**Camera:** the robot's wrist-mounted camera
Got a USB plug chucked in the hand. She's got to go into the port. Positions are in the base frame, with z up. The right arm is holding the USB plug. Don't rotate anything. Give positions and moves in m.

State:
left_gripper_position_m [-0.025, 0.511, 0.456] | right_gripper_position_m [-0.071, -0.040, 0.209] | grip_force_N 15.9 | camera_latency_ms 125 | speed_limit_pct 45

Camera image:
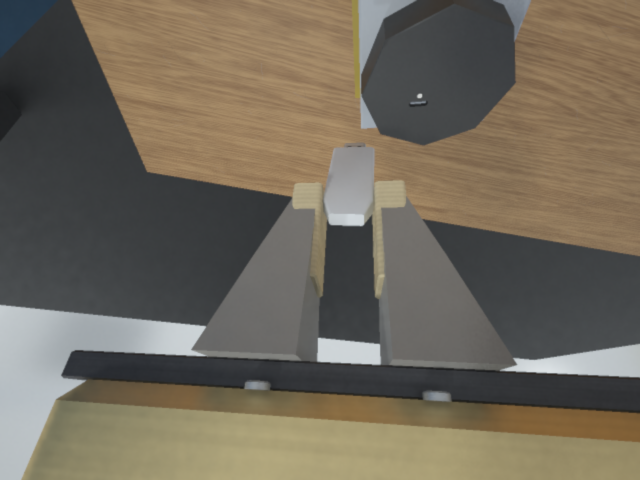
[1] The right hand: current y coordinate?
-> -0.040
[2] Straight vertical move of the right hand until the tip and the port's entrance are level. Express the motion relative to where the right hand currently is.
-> [0.000, 0.000, -0.035]
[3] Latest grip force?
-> 15.9 N
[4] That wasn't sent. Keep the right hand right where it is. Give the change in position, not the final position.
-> [0.000, 0.000, 0.000]
